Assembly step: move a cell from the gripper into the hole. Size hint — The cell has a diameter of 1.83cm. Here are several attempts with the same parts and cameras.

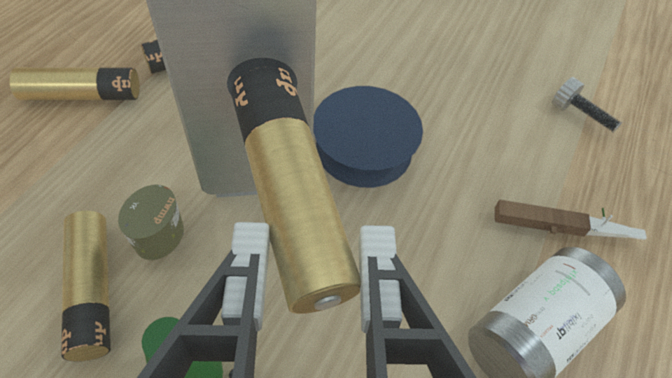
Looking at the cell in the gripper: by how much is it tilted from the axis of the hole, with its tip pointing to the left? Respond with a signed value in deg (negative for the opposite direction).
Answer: 10

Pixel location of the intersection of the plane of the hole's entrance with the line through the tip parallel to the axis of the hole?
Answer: (261, 79)

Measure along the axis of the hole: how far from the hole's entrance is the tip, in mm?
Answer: 3.6 mm

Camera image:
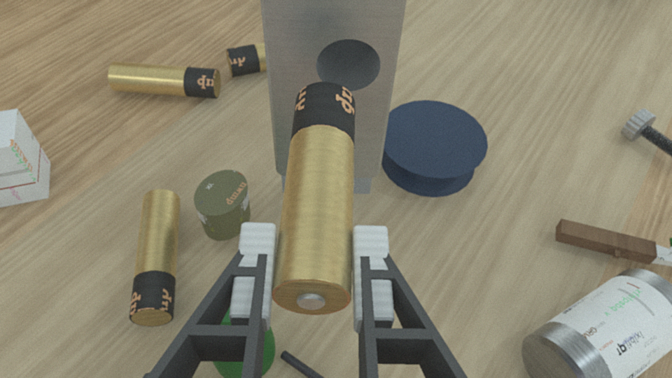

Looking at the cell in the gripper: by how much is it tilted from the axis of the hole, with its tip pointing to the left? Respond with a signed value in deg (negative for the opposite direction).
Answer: -2

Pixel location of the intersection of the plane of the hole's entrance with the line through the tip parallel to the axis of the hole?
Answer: (325, 72)

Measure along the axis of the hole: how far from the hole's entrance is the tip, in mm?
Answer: 15.2 mm

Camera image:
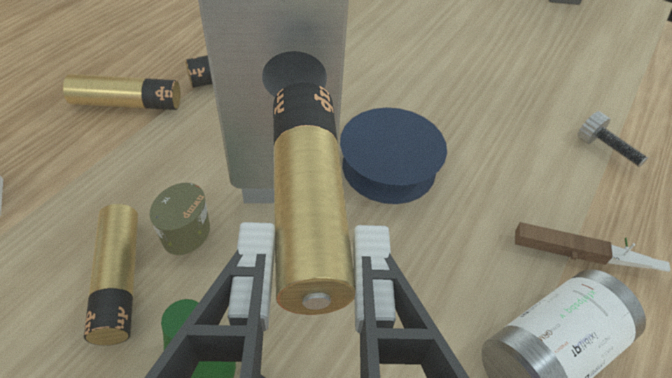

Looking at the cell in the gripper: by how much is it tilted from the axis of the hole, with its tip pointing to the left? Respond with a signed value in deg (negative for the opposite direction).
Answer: 2

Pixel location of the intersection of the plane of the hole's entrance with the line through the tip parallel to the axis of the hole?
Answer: (302, 79)

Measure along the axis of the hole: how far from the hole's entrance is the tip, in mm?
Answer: 12.0 mm
